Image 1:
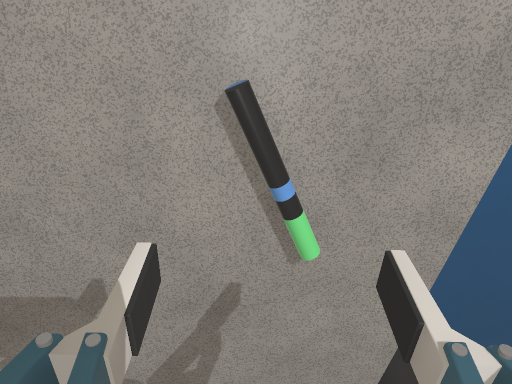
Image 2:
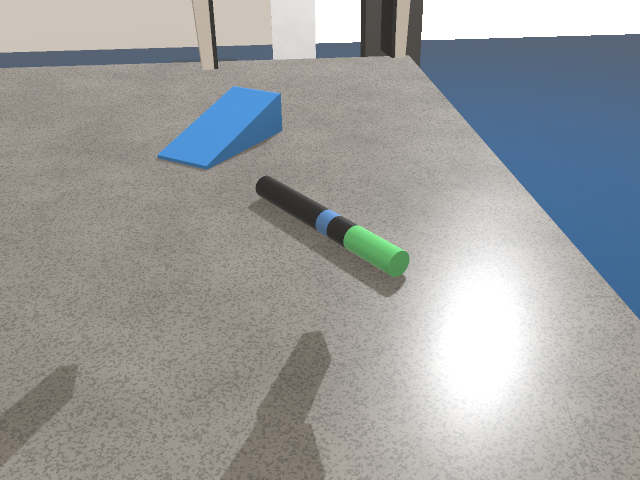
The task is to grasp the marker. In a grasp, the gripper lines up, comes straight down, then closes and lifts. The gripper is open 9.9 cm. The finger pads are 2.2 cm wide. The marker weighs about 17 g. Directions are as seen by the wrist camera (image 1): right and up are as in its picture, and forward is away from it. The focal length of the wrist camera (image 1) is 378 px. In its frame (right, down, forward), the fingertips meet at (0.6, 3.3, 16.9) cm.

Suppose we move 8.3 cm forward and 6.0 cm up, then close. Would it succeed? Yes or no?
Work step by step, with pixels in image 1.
Open fingertips: (191, 149) and (339, 154)
Their height above the table: 0.6 cm
Way in: clear.
The fingers overlap it by 1.0 cm from their tips.
Width at the pads: 2.6 cm
Once gripped, the pads press on it head-on.
Weight: about 17 g
Center of mass: (278, 180), 2.2 cm horizontally from the middle of where it's gripped
The pads can hold that.
Answer: Yes

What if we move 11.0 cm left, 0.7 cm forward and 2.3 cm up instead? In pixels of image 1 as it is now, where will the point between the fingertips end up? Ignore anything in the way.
(34, 212)

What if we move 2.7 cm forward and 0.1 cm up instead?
(268, 253)

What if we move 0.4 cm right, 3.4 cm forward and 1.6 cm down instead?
(275, 284)

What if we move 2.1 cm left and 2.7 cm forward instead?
(227, 255)

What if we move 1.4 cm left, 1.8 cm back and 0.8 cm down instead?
(238, 294)

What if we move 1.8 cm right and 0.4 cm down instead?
(309, 274)

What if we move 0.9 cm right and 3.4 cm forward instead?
(283, 253)

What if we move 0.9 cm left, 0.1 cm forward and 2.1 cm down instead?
(250, 311)
